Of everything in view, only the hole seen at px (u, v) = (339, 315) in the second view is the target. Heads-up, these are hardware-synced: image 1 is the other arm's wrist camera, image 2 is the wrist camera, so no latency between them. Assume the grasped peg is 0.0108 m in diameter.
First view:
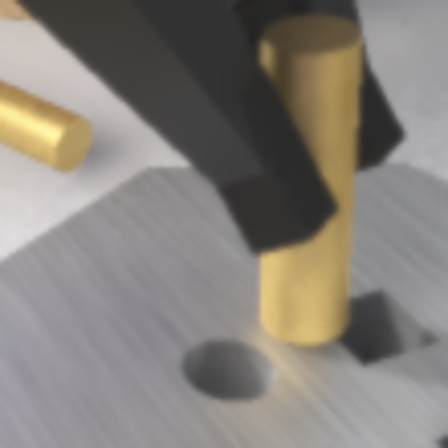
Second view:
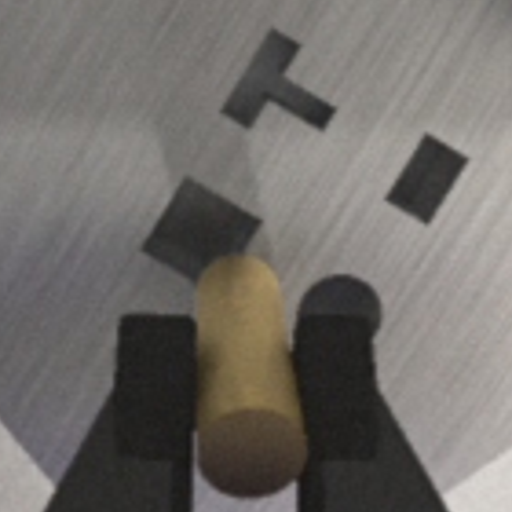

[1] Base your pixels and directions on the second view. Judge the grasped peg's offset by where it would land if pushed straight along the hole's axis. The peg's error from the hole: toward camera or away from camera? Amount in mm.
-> Toward camera, 6.9 mm.
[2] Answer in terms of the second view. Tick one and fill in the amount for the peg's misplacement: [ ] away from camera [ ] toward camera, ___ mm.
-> Toward camera, 6.9 mm
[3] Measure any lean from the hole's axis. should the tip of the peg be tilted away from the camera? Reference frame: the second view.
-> yes
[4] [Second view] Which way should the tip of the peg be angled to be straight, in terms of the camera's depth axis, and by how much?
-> Away from the camera, 7°
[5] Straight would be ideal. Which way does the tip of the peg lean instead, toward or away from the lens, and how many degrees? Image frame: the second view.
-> Toward the lens, 7°
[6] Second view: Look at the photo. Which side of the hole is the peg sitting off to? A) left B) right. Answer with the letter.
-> A
